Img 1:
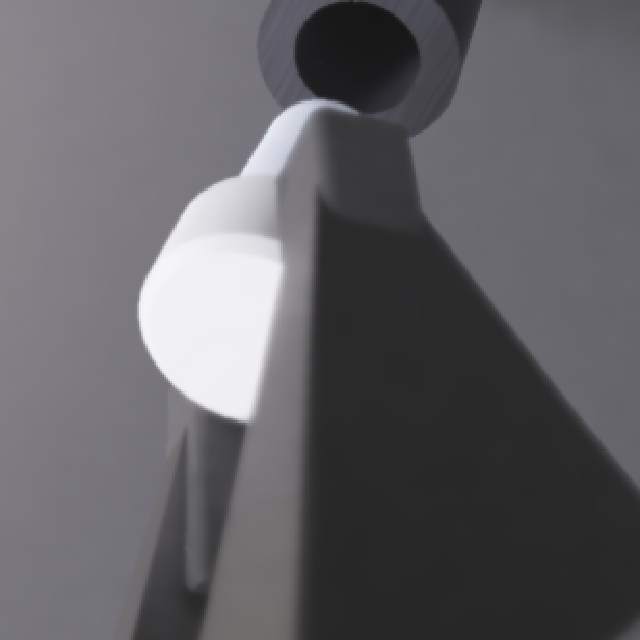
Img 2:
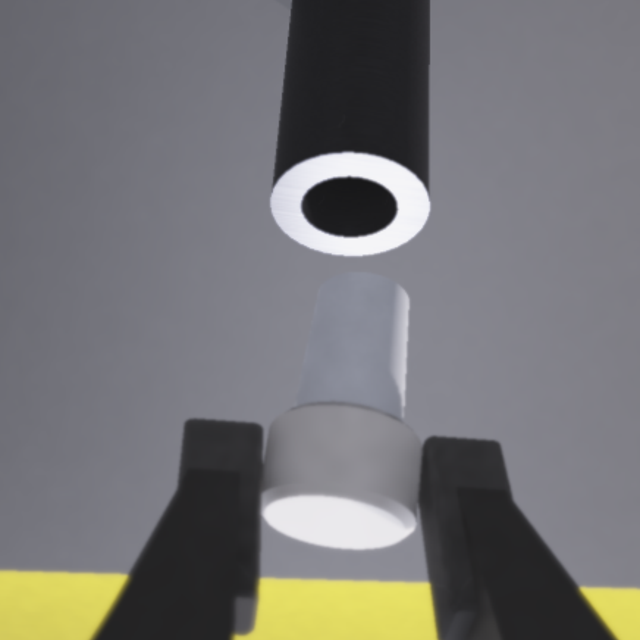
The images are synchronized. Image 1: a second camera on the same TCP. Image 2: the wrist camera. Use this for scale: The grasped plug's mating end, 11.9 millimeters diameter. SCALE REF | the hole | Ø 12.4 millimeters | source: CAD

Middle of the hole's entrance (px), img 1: (356, 58)
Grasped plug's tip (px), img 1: (324, 154)
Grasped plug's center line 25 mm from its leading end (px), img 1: (257, 315)
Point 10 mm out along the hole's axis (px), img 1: (333, 110)
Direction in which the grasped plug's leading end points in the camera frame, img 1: [0.28, -0.49, 0.82]
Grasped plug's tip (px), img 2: (363, 298)
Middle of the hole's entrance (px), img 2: (349, 208)
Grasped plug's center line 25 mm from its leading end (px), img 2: (337, 496)
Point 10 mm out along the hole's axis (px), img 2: (345, 274)
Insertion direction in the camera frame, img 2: [0.08, -0.88, 0.46]
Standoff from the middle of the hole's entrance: 13.8 mm
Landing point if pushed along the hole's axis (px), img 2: (367, 205)
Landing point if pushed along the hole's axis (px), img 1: (356, 79)

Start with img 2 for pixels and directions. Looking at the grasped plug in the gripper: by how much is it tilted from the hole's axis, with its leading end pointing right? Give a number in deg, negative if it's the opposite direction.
+4

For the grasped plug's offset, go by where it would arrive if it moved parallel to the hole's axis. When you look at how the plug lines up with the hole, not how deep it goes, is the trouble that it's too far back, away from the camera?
No
